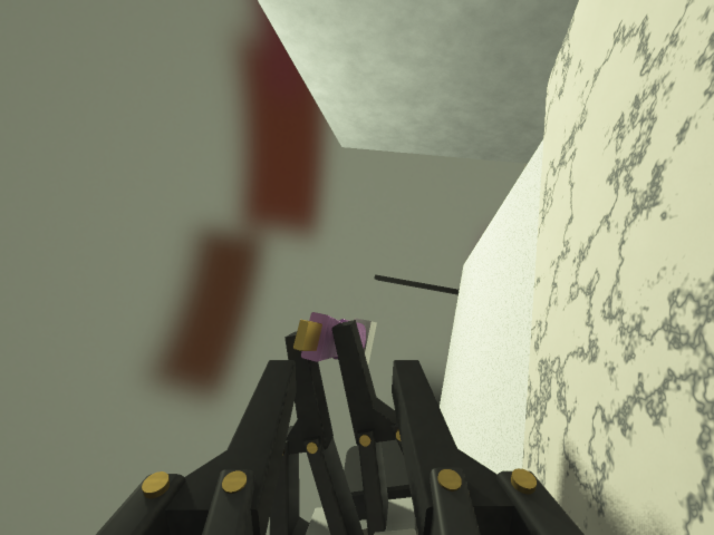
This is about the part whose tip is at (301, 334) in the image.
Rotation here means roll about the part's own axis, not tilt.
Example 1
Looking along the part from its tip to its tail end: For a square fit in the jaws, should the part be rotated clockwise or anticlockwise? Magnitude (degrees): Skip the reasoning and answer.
Anticlockwise, 23°
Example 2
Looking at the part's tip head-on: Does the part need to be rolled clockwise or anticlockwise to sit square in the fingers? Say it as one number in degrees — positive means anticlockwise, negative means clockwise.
23
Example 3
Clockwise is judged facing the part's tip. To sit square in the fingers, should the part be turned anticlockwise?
Yes
